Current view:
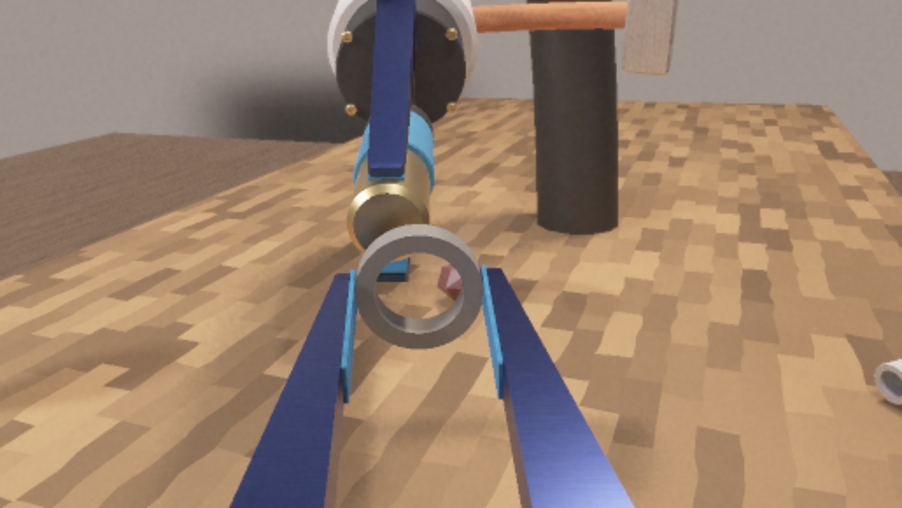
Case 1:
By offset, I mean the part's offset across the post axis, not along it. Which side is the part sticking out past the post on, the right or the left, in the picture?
right
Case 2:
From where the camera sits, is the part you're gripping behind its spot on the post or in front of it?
Behind
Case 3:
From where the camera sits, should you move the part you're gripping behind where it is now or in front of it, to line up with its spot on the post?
In front
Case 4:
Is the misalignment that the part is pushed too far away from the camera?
Yes
